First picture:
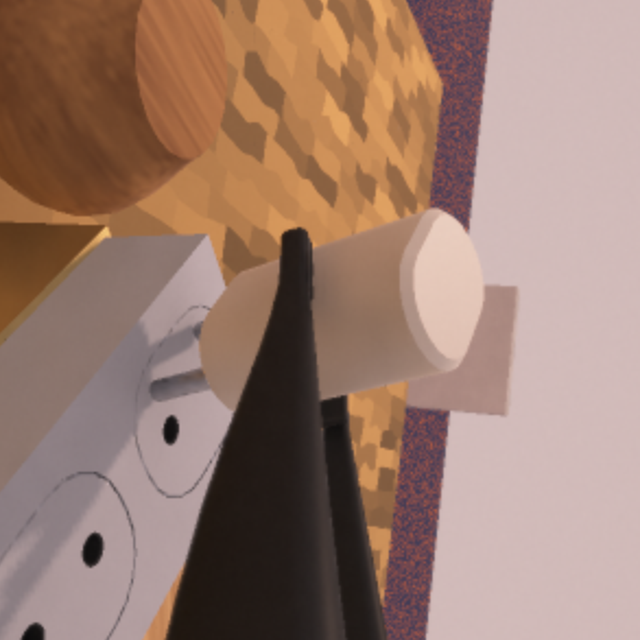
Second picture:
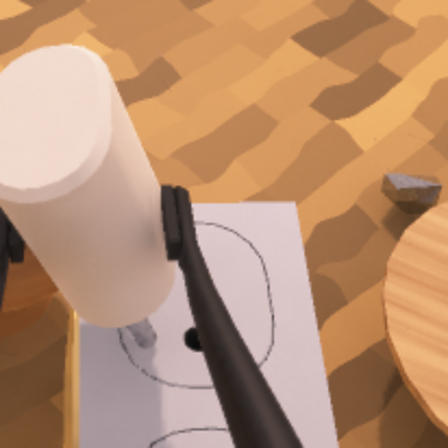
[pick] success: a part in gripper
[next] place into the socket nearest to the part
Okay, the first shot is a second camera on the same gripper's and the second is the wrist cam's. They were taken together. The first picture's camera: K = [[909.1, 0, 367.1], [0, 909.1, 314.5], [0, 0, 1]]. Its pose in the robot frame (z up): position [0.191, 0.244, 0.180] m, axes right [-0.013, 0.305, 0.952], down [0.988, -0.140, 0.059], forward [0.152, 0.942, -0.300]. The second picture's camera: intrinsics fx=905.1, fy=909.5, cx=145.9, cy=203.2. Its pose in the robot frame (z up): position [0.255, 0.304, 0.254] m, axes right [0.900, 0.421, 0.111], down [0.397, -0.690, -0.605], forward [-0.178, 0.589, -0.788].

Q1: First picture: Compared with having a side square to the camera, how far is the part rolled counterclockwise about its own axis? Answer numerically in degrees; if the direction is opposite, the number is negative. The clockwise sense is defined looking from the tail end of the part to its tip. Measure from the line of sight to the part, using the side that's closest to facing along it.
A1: 28
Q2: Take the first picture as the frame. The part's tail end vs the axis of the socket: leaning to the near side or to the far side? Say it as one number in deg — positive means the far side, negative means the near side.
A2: -13
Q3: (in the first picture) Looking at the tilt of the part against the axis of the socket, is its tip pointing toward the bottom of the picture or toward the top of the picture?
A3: Down
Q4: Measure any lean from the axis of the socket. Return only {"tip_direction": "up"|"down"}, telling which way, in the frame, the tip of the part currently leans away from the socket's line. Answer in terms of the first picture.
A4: {"tip_direction": "down"}
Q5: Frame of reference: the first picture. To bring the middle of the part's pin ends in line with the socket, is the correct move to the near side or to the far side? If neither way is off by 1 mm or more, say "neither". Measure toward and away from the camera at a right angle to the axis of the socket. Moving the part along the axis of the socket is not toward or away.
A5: Far side
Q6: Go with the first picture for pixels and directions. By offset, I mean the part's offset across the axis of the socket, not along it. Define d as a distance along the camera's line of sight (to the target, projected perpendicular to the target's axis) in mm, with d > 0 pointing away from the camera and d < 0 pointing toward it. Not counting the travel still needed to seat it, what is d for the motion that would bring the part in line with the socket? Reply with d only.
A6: 7
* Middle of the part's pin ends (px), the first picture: [178, 361]
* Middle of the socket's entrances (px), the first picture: [191, 399]
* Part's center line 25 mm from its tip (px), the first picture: [274, 334]
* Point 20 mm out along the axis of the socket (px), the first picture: [277, 402]
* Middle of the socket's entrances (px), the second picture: [194, 299]
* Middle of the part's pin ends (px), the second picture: [145, 299]
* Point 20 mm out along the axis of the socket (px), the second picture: [202, 246]
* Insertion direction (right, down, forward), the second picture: [-0.04, 0.61, 0.79]
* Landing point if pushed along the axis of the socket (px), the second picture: [145, 302]
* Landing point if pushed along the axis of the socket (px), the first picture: [174, 361]
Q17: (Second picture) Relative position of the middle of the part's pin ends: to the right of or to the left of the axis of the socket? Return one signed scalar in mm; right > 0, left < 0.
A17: -10
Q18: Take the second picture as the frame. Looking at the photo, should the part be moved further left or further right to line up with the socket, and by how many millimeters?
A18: Further right, 10 mm
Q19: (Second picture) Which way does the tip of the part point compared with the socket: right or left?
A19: Right
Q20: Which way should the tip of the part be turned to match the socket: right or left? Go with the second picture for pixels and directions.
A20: Left
